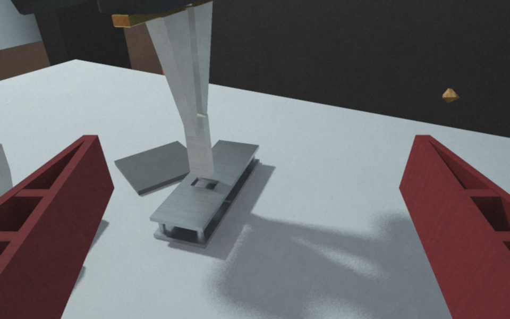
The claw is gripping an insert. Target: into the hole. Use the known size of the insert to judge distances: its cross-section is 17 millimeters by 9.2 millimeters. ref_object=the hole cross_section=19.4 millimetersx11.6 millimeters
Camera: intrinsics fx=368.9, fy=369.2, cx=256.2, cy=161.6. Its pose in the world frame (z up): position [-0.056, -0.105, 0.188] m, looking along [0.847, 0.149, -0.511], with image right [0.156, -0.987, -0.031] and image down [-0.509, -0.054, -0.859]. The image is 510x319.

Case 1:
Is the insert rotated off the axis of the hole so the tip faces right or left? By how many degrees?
0.0°
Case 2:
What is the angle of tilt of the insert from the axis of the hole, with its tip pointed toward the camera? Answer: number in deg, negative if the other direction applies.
0.0
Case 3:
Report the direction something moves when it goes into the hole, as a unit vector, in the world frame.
[0.00, 0.00, -1.00]
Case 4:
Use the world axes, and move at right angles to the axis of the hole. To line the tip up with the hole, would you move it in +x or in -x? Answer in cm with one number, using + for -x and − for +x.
0.3
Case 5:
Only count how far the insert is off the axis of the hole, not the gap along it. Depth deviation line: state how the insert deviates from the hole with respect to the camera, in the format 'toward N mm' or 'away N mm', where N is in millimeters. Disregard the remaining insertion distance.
away 3 mm
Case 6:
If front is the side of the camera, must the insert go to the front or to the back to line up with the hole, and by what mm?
To the front, 3 mm.
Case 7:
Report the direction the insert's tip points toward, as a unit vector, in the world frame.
[0.00, 0.00, -1.00]
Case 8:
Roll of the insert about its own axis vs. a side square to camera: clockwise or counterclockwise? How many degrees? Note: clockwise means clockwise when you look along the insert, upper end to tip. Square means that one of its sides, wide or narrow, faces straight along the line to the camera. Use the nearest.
clockwise, 29.5°
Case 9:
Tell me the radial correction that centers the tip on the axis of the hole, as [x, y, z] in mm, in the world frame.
[-2.6, -2.2, 0.0]
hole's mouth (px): (205,182)
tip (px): (202,174)
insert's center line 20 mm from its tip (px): (199,153)
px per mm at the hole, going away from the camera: 0.7
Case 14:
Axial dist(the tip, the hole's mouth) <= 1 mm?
no
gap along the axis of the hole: 0.7 cm
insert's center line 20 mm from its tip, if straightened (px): (199,153)
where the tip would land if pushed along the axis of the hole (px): (203,181)
